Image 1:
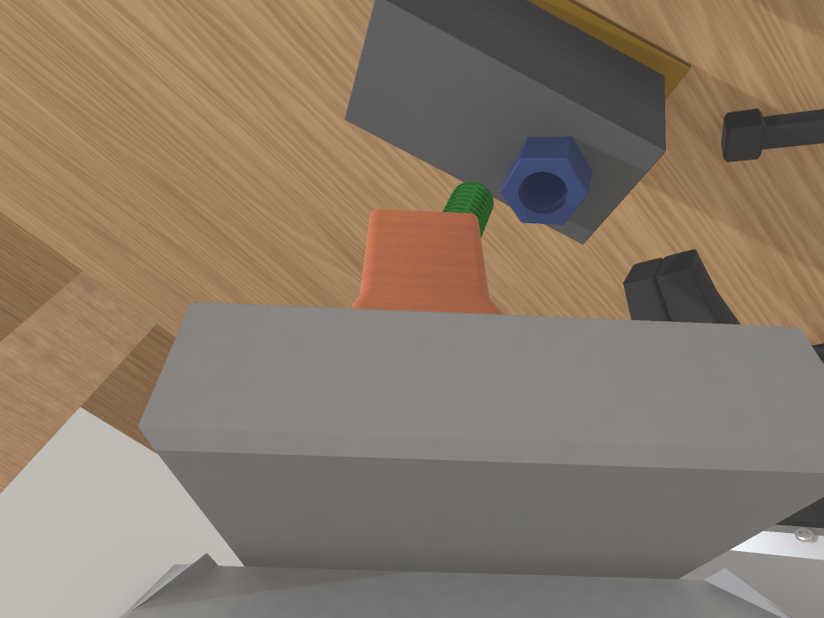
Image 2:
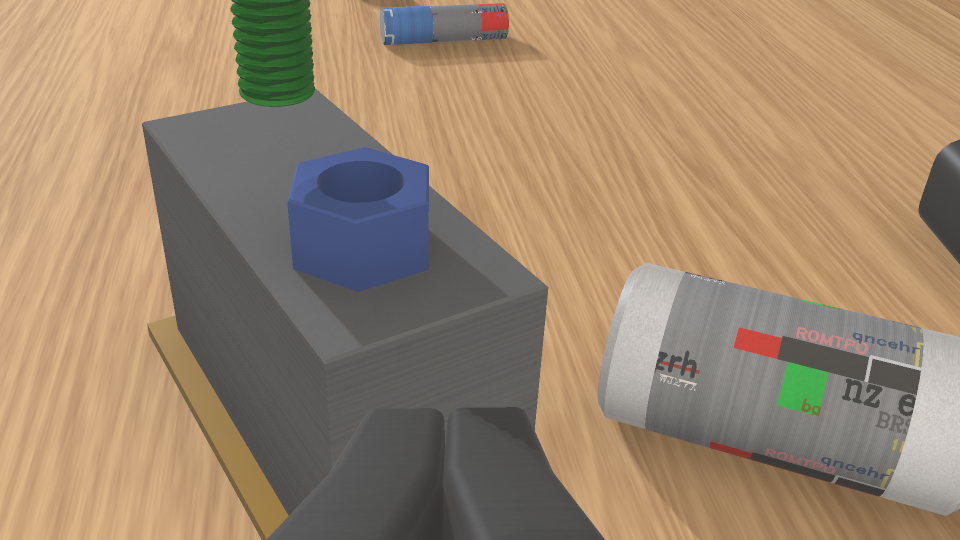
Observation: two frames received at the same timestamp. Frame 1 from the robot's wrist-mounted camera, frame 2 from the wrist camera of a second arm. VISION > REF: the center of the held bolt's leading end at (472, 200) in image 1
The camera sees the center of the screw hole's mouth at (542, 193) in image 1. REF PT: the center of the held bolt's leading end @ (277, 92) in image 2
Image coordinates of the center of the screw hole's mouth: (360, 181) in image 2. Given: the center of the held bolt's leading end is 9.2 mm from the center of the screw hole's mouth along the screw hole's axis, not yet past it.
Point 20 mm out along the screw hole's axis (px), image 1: (530, 237)
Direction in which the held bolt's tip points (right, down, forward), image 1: [0.32, -0.69, 0.65]
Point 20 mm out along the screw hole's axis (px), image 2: (356, 55)
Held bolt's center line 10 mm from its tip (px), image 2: (272, 30)
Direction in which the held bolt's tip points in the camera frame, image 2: [-0.05, 0.84, 0.55]
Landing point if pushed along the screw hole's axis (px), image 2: (281, 146)
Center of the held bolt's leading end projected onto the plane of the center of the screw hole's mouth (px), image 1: (480, 182)
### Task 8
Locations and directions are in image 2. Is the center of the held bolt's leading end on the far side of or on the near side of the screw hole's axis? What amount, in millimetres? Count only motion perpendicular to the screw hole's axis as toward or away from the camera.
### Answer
Far side, 12.8 mm
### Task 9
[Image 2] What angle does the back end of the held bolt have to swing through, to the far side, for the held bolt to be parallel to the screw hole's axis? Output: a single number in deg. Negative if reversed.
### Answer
-1
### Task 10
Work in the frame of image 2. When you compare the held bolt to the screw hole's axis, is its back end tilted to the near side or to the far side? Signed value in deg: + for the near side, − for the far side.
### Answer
-1
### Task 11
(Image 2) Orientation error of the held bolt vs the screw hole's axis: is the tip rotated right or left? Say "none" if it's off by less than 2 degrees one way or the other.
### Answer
none
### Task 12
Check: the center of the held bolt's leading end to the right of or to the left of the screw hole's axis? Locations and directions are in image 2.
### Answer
Left
